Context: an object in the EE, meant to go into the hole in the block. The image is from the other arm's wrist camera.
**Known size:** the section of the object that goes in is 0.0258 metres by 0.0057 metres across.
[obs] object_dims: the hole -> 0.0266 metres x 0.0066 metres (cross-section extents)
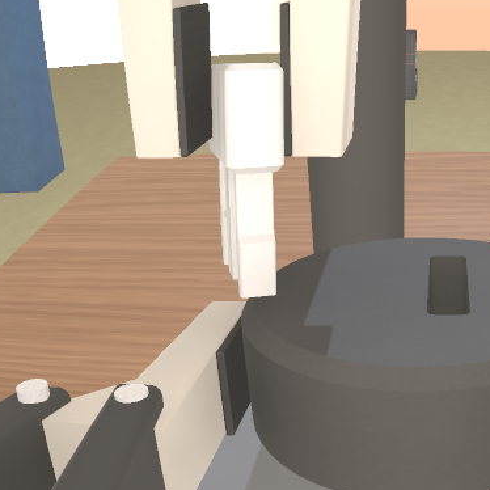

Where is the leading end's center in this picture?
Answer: (247, 276)
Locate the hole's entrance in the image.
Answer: (448, 282)
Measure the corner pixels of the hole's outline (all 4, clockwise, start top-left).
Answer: (429, 256), (465, 256), (470, 314), (426, 314)
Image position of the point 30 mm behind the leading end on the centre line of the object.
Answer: (241, 96)
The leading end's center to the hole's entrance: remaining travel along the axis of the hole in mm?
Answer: 1.4 mm
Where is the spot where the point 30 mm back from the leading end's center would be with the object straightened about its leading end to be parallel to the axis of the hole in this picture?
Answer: (234, 98)
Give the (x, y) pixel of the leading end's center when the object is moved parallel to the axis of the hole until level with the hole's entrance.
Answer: (248, 284)
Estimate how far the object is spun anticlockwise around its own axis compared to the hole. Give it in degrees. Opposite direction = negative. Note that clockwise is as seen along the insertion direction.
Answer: +23
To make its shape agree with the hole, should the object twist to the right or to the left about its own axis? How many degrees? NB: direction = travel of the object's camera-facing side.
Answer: Left, 23 deg
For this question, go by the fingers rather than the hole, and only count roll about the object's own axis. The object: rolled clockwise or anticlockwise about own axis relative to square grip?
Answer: Anticlockwise
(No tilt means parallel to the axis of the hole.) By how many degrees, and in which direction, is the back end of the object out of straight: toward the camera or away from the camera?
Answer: 4°, away from the camera
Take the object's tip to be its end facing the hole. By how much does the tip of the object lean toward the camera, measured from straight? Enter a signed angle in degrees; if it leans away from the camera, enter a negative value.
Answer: 4°
